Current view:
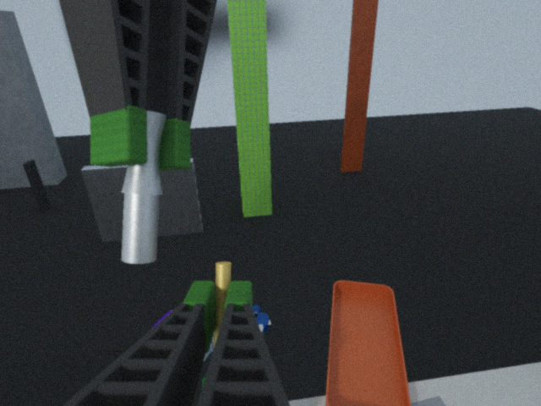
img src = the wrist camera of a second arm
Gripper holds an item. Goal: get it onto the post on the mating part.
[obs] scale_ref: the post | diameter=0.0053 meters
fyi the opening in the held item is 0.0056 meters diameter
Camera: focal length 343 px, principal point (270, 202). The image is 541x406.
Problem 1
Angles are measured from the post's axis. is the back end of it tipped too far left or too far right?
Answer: right
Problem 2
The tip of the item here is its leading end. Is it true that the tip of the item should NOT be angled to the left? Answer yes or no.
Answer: yes
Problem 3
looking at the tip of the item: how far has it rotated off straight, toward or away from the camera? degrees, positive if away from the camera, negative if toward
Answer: +3°
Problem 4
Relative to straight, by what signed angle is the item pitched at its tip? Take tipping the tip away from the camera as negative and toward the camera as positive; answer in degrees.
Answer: -3°
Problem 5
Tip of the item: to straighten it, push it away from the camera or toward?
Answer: Toward
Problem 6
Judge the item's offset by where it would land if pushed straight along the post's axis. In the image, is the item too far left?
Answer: Yes
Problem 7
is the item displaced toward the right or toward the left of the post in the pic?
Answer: toward the left
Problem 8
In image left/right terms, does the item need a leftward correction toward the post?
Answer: No
